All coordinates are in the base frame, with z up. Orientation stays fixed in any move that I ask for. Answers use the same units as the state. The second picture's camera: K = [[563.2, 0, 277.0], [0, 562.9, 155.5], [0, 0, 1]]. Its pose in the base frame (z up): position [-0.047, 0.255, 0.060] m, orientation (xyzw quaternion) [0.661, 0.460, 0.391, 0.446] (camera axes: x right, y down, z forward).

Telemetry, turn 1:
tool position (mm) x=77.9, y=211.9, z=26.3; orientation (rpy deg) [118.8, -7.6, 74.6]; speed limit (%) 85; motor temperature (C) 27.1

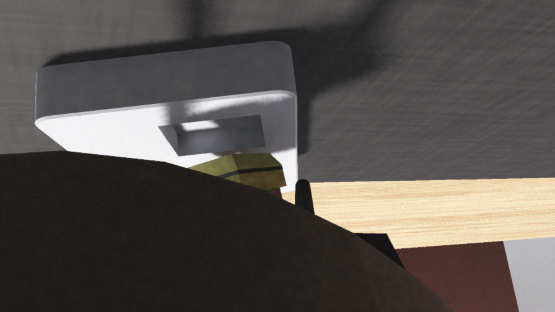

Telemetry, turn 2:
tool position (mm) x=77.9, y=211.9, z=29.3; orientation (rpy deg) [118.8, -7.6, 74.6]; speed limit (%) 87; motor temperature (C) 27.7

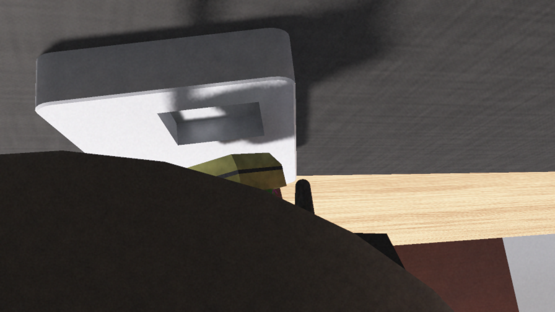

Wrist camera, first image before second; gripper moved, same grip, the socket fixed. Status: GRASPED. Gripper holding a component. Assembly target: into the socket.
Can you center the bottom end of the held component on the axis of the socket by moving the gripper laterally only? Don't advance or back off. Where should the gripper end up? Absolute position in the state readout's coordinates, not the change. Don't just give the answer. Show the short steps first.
Now at x=77.9, y=211.9, z=29.3
Move by x=-3.6, y=0.7, z=0.0
x: 77.9 - 3.6 = 74.3
y: 211.9 + 0.7 = 212.6
z: 29.3 + 0.0 = 29.3
Answer: x=74.3, y=212.6, z=29.3
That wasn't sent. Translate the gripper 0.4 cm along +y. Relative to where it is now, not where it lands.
x=0.0, y=4.0, z=0.0
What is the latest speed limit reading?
87%
